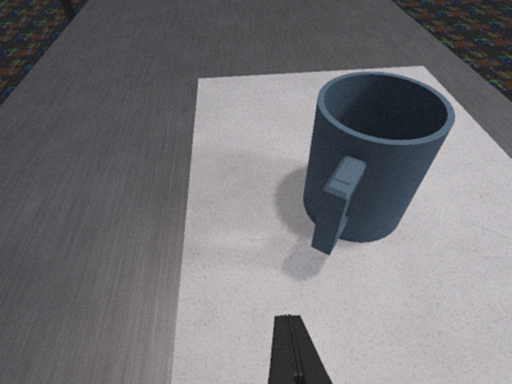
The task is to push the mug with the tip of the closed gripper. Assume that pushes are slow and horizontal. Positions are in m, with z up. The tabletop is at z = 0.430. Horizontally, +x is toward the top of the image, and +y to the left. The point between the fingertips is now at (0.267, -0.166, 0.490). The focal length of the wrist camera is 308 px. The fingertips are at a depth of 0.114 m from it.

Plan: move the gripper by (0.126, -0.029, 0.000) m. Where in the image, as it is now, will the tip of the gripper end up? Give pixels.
(319, 121)

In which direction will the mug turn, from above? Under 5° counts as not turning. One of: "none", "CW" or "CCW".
CW
